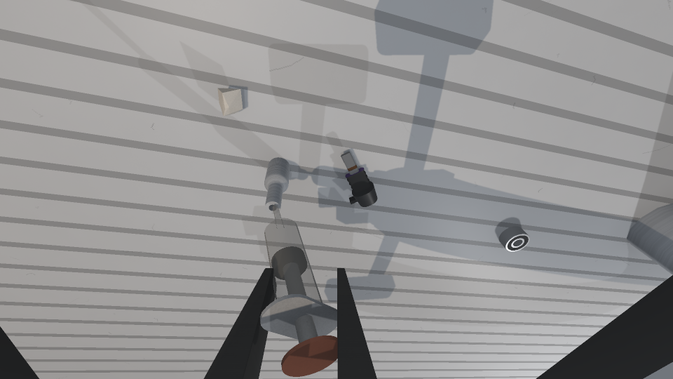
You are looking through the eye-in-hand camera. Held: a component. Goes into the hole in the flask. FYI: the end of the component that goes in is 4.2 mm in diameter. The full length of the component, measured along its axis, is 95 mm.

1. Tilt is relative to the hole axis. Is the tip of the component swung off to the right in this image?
No.

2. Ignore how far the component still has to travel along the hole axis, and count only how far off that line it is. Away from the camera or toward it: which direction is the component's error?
Toward the camera.

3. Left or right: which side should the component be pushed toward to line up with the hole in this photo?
left
